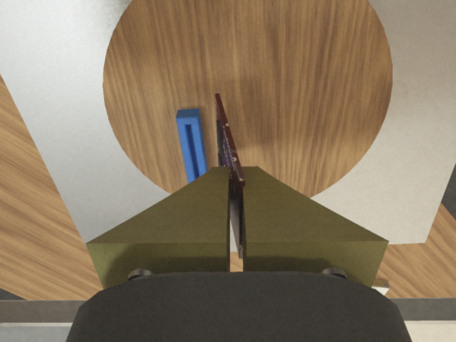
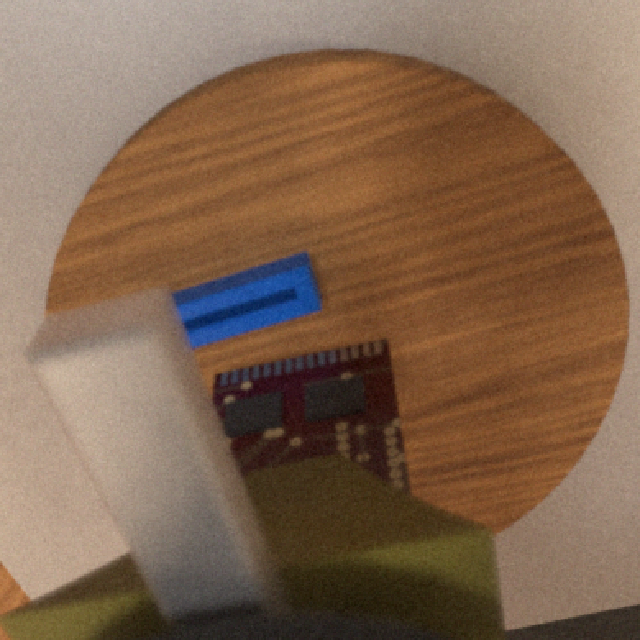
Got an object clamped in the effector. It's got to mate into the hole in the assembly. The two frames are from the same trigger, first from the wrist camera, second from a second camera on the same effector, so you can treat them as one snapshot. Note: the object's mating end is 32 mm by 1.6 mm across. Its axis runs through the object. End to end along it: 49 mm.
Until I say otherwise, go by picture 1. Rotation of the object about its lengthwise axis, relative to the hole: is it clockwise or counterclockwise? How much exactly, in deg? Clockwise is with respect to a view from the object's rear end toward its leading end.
Clockwise, 3 degrees
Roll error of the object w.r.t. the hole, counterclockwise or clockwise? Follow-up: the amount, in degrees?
Clockwise, 3 degrees
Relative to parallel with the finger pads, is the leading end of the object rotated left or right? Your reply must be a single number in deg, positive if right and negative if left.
-9
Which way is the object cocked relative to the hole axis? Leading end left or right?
Left
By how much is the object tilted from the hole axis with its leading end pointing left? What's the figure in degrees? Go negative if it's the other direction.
10
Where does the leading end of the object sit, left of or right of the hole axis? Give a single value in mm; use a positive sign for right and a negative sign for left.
8.6
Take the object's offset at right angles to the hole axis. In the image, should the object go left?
Yes
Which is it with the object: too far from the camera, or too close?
Too close to the camera, 15.4 mm.
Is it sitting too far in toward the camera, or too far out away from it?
Too far in toward the camera
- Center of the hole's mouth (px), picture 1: [193, 159]
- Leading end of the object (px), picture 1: [218, 130]
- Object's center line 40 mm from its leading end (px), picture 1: [236, 202]
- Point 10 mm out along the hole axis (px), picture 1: [191, 174]
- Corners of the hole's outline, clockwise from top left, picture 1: [185, 125], [190, 125], [201, 189], [196, 189]
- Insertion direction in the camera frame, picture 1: [0.00, -0.61, 0.79]
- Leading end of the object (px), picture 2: [300, 359]
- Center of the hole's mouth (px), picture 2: [208, 321]
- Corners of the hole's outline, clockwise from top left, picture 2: [122, 342], [294, 289], [298, 300], [127, 351]
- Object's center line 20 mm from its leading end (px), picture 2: [301, 436]
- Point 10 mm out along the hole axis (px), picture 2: [202, 348]
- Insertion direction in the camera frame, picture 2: [0.00, -0.61, 0.79]
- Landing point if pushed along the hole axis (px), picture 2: [300, 357]
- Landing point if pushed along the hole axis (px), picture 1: [218, 129]
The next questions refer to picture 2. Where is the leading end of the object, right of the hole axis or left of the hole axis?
Right
